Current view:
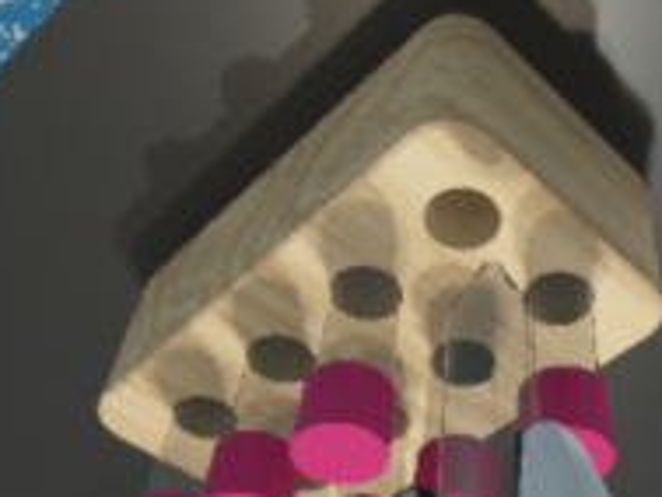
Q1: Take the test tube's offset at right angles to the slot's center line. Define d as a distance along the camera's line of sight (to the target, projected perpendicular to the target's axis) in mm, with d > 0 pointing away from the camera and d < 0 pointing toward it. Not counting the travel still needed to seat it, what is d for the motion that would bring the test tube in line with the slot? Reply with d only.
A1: 4.0
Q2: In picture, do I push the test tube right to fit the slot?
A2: No
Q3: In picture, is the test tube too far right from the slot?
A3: Yes
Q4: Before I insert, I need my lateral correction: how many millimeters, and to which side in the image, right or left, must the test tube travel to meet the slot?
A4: 4.9 mm, left
